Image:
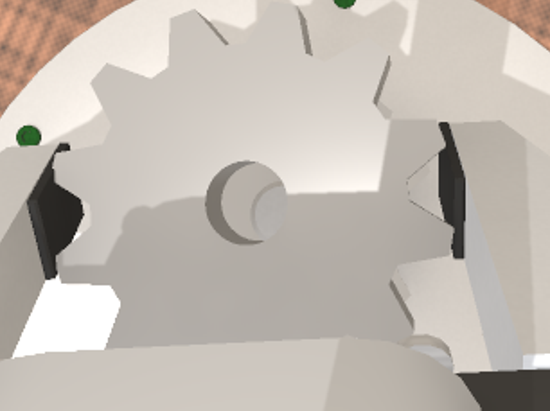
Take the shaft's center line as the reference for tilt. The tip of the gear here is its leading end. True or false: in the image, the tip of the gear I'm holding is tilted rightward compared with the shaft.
True
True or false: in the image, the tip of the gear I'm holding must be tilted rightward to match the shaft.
False
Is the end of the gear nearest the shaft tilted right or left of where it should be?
right
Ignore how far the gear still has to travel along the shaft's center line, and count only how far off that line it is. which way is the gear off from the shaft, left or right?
left
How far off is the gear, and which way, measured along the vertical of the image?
1.9 mm toward the top
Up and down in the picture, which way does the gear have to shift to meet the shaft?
Down
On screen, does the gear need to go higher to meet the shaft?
No
